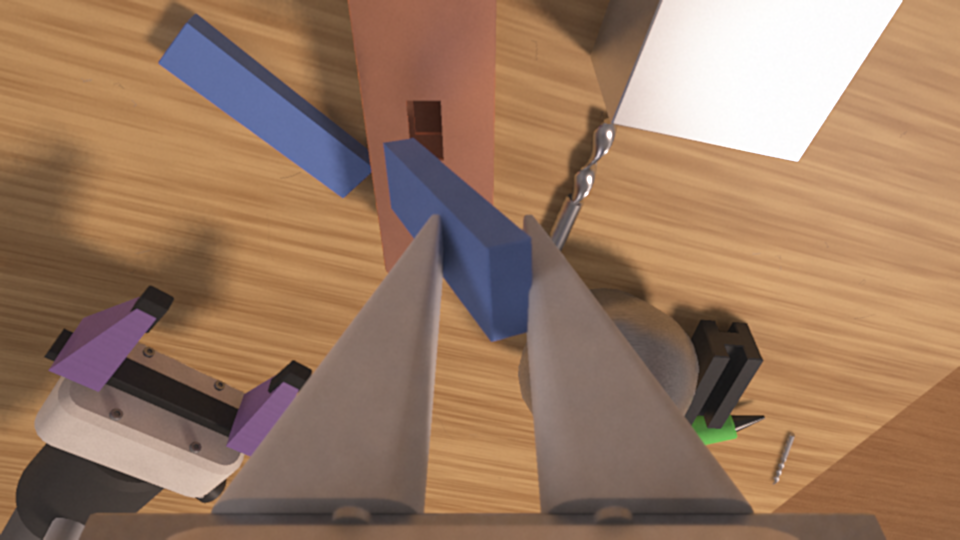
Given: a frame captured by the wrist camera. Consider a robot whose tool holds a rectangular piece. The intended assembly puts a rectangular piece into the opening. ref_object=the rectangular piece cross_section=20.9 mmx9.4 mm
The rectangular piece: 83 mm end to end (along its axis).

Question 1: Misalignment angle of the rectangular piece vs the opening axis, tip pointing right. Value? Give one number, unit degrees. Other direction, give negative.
-18

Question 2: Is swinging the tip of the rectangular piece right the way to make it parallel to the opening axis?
Yes

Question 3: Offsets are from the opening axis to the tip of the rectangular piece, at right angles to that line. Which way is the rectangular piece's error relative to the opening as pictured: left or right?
Left

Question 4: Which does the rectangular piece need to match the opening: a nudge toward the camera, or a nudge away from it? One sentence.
It needs a nudge away from the camera.

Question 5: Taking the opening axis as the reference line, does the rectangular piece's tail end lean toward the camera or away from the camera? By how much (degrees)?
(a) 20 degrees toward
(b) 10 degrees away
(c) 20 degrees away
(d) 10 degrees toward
a

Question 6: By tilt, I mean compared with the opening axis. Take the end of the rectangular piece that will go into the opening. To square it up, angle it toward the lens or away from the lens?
Toward the lens
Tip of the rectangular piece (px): (401, 173)
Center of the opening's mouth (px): (425, 131)
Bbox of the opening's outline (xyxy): [405, 100, 443, 160]
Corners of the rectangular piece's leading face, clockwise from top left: (382, 142), (413, 137), (419, 202), (390, 207)
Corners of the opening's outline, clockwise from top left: (405, 100), (441, 100), (443, 160), (411, 160)
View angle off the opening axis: 30 degrees
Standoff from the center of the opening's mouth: 28.3 mm
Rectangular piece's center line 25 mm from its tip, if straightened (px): (393, 223)
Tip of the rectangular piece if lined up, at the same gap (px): (419, 178)
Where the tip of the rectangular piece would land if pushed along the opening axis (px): (409, 127)
